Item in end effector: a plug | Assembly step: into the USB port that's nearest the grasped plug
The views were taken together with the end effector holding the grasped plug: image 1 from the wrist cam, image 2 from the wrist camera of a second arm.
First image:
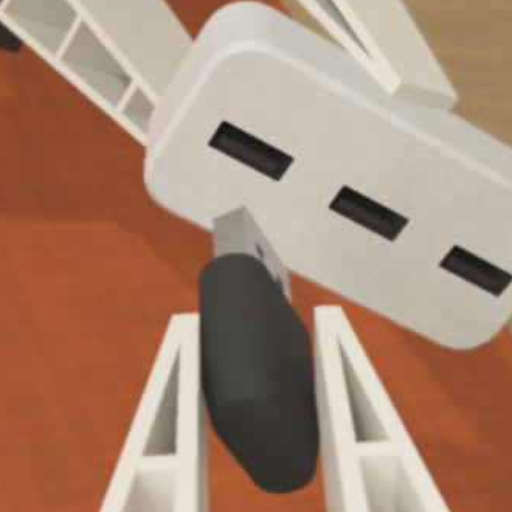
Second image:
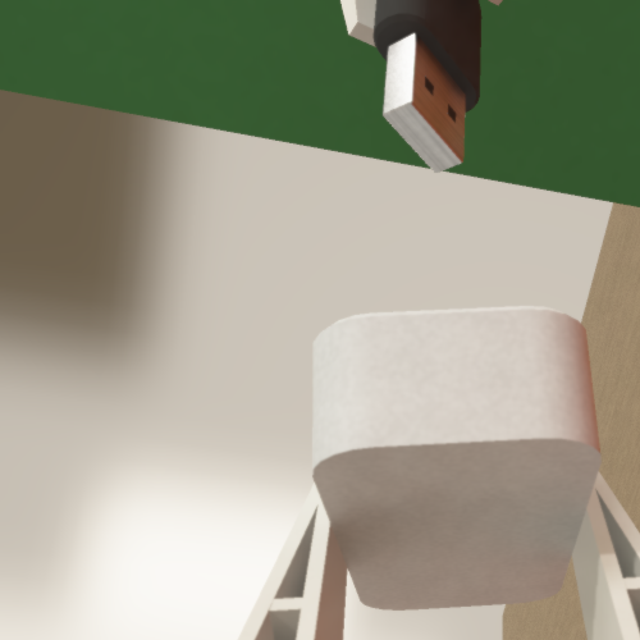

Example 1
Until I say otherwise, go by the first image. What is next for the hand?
Tilt the plug's tail end 5.6 degrees nearer to the camera, pivoting on its tip. Roll it 31.7 degrees anticlockwise, as seen from its tail end. Shift the plug 1 mm to the right and 3 mm further from the camera. Then guide it straight in.

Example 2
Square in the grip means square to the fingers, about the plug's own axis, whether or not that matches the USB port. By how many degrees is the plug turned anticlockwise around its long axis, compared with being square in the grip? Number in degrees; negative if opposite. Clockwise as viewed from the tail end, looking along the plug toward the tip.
24.9
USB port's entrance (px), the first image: (251, 151)
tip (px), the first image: (251, 245)
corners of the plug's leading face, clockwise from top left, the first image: (212, 218), (245, 203), (289, 272), (257, 285)
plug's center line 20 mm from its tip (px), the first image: (258, 355)
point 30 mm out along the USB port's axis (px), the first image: (258, 262)
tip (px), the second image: (424, 140)
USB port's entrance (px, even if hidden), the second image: (450, 359)
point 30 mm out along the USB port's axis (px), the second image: (438, 153)
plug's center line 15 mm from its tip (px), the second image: (428, 54)
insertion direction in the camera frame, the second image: [0.07, 0.92, -0.38]
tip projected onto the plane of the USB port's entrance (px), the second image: (435, 351)
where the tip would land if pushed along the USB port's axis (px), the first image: (244, 135)

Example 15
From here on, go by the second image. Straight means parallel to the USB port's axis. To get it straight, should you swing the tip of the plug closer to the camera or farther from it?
farther
